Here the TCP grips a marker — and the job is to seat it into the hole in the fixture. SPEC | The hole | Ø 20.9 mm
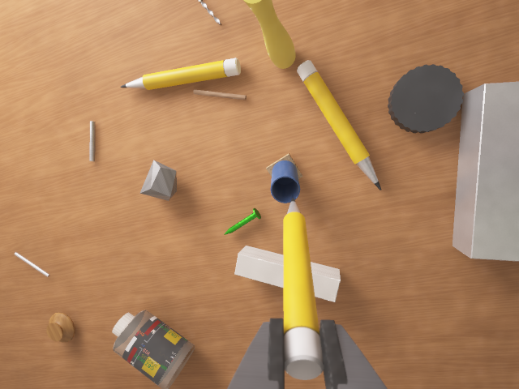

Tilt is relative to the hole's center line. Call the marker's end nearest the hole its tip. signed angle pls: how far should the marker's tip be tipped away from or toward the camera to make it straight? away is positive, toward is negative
+6.1°

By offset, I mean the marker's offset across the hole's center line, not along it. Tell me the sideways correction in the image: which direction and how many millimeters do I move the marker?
Left, 5.2 mm

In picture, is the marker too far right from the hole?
Yes

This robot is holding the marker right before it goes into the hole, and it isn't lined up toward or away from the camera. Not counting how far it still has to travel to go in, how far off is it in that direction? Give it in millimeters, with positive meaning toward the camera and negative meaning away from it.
-3.3 mm
